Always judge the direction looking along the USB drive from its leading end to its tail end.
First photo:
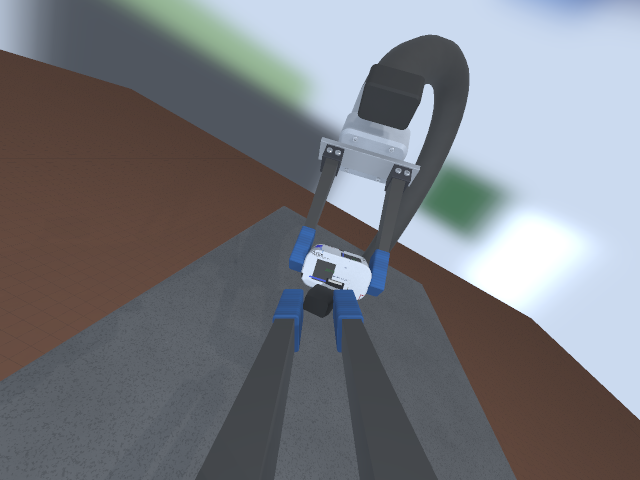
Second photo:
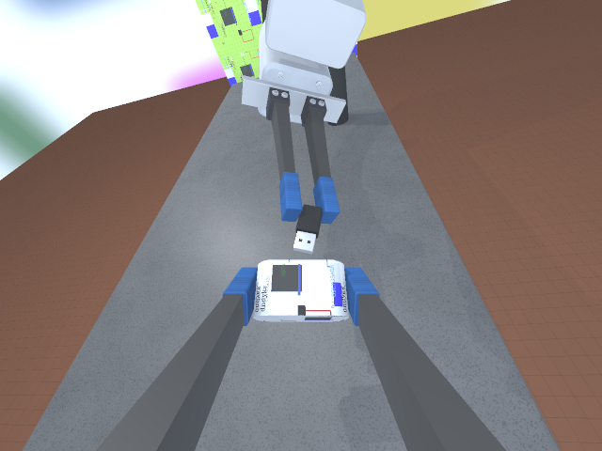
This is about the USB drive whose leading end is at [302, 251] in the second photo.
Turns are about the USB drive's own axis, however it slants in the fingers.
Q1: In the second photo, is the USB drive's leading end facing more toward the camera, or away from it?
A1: Toward
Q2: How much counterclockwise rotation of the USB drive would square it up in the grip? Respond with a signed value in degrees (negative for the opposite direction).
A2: -18.2
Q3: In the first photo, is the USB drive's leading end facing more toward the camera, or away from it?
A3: Away
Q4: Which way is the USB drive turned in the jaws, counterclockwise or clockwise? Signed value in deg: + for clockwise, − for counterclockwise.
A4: -18.2
